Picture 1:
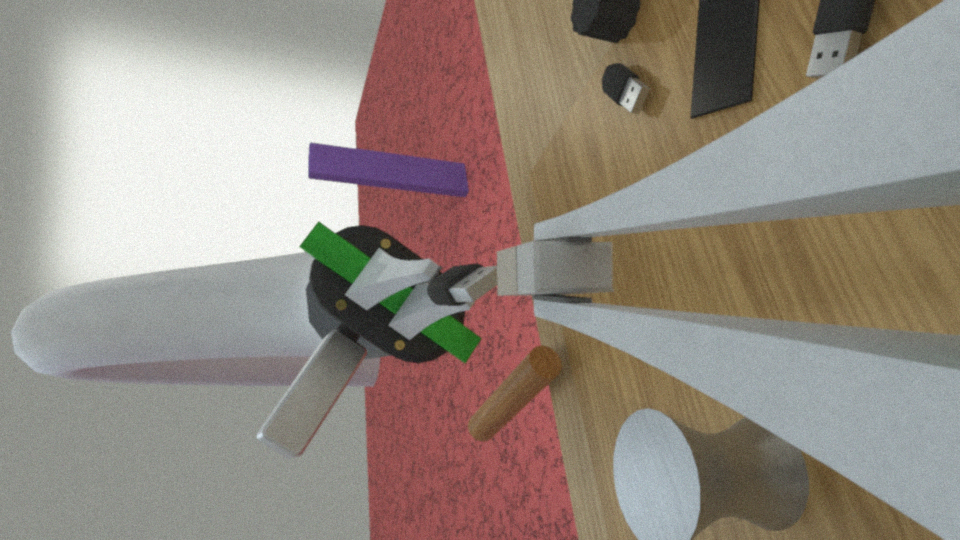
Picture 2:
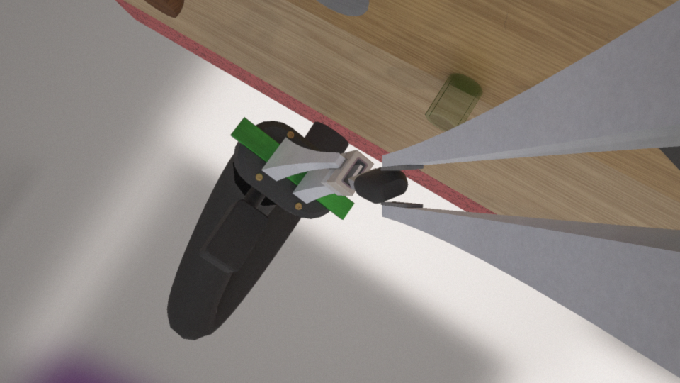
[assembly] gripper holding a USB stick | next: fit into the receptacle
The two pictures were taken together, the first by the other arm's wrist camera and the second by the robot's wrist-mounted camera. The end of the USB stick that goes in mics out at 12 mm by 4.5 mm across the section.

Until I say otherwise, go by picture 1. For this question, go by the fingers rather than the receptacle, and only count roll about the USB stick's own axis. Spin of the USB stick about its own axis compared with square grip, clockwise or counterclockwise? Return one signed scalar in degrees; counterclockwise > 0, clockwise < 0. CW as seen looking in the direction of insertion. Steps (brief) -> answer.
Across its leading end, its midline runs from (481, 276) to (490, 290)
Square in the fingers, that would run from (479, 278) to (492, 288)
So it's rolled about 21° counterclockwise
Answer: 21
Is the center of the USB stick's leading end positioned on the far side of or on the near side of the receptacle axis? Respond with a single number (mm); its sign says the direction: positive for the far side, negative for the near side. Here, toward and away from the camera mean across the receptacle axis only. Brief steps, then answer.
Picture 1: leading end at (486, 283), receptacle at (531, 273)
Picture 2: leading end at (363, 178), receptacle at (354, 172)
Let g be the gap along the axis, d the offset away from picture 1's camera, and s the offset downward in picture 1
s ≈ 0.7 mm
In picture 1 it looks 12.8 mm out along the axis: 0.38 g - 0.92 d + 0.01 s = 12.8
In picture 2 it looks 3.3 mm out along the axis: 0.33 g + 0.72 d - 0.61 s = 3.3
Solving: g = 21.9 mm, d = -4.9 mm
Answer: -4.9
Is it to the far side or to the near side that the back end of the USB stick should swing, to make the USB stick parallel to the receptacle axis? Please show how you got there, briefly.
Leading end at (486, 283)
30 mm back along its center line: (445, 285)
If it were straight, that would be at (457, 287)
The difference has a component of 11.8 px to the near side
At about 3.03 px/mm, that's 11.8 / 3.03 = 3.9 mm
Its back end leans asin(3.9 / 30) = 7° that way, so its leading end points to the far side
Answer: far side
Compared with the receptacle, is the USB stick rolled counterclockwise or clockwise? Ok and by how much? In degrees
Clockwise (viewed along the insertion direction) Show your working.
Across its leading end, its midline runs from (481, 276) to (490, 290)
Matched to the receptacle, that would run from (485, 275) to (486, 291)
So it's rolled about 33° clockwise
Answer: clockwise, 33°
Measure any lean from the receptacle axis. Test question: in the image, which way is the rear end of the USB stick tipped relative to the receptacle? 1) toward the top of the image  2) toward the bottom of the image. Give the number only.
1
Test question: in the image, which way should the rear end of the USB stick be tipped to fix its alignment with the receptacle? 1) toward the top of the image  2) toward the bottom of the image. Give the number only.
2
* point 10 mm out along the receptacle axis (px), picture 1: (517, 276)
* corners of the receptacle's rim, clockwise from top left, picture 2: (358, 158), (366, 165), (351, 187), (342, 180)
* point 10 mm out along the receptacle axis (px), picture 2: (362, 172)
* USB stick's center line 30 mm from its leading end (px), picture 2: (390, 188)
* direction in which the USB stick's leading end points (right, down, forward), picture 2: [-0.23, -0.13, 0.96]
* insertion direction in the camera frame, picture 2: [-0.29, -0.01, 0.96]
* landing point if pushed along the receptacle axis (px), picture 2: (346, 179)
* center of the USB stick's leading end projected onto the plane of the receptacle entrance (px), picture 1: (514, 279)
